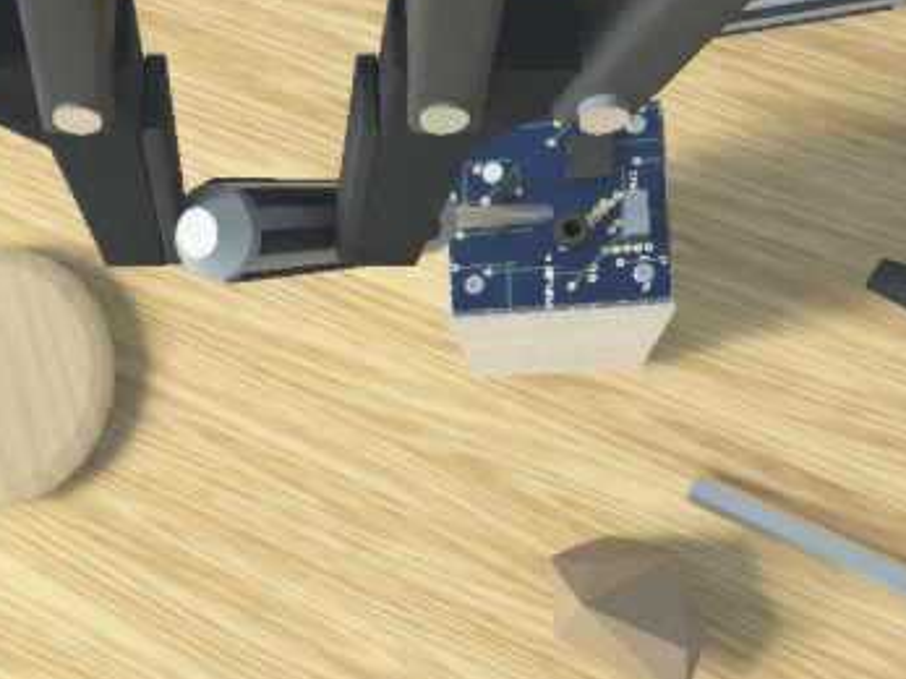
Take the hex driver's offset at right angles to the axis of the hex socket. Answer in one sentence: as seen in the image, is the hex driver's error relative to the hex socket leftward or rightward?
Its error is leftward.
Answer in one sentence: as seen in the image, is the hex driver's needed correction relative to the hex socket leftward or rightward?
Its needed correction is rightward.
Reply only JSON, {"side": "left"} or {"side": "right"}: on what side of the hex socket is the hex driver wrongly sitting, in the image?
{"side": "left"}
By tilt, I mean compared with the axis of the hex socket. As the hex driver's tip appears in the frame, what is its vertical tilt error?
Tip tilted up
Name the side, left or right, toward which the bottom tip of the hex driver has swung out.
right
